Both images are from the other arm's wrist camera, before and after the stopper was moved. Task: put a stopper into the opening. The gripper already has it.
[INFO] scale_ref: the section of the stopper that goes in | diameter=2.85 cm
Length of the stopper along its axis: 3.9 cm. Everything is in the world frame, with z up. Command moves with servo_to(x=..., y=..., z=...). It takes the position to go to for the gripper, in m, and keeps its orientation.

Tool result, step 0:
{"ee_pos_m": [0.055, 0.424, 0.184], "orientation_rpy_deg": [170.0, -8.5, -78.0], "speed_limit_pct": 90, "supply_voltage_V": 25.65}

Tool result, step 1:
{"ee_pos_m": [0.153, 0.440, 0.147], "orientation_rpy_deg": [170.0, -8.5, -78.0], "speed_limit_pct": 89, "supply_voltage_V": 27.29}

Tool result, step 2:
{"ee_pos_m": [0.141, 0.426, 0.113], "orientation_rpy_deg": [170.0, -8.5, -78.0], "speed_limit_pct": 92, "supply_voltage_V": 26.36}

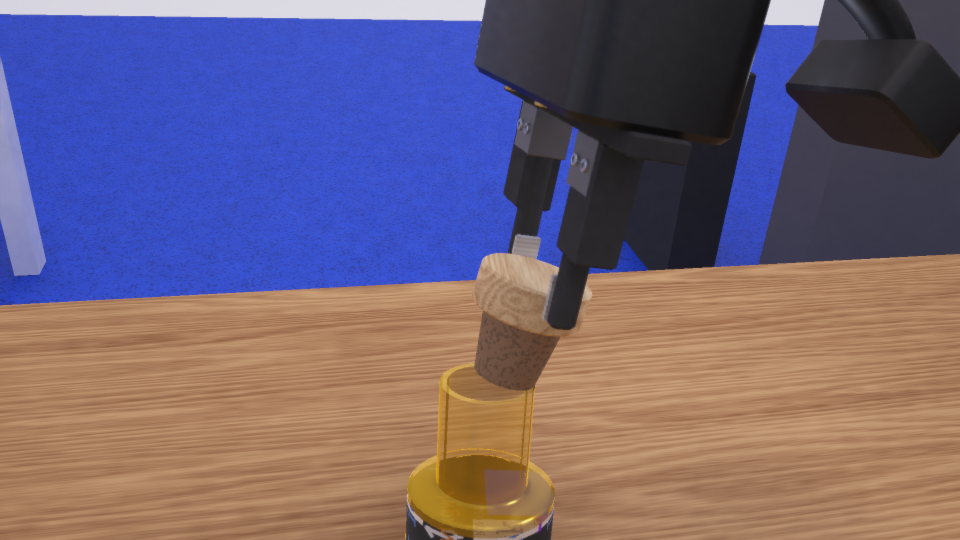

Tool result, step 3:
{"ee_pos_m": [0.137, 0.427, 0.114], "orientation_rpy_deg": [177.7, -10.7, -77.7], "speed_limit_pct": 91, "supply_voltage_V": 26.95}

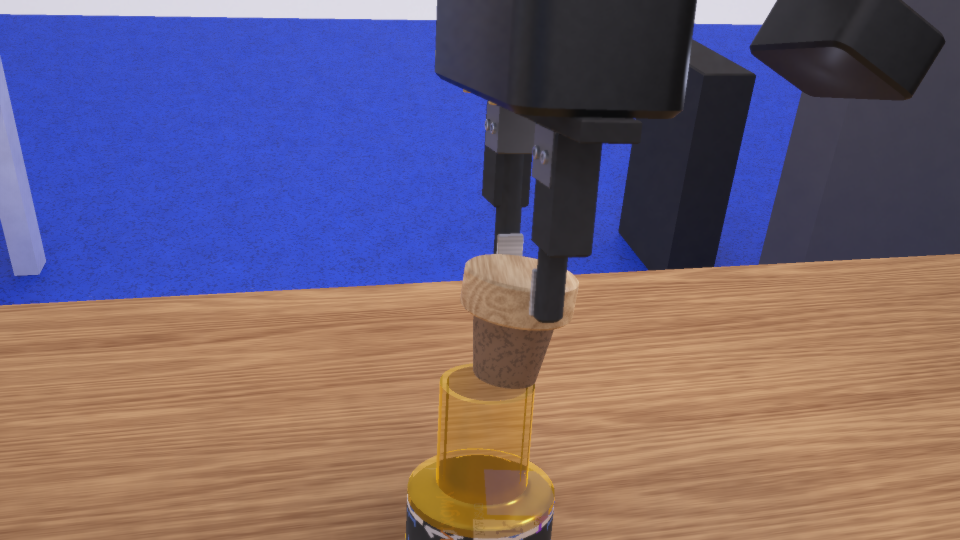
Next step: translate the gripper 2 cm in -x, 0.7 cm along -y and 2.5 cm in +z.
servo_to(x=0.117, y=0.420, z=0.139)
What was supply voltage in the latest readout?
26.95 V
